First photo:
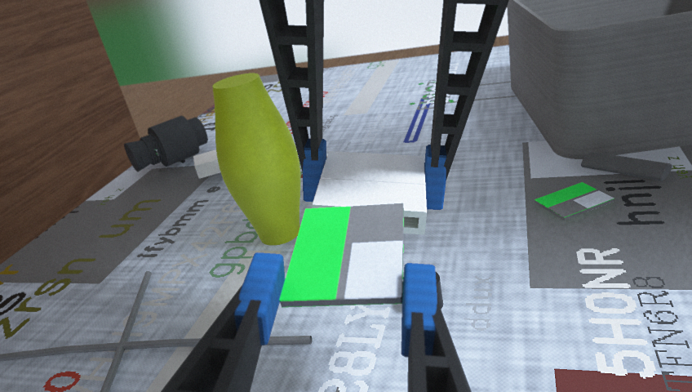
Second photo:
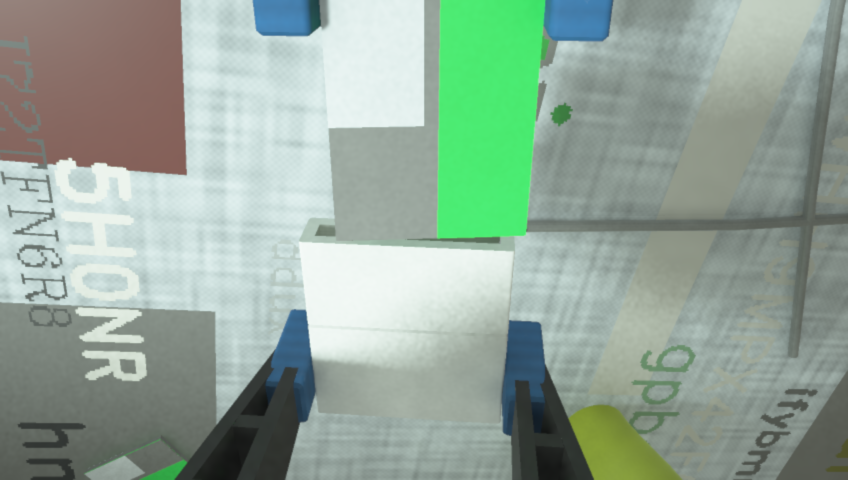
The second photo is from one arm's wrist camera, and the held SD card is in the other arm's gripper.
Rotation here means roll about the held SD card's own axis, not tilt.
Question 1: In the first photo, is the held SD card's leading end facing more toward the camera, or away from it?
away
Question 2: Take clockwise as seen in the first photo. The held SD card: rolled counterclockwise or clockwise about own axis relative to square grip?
counterclockwise
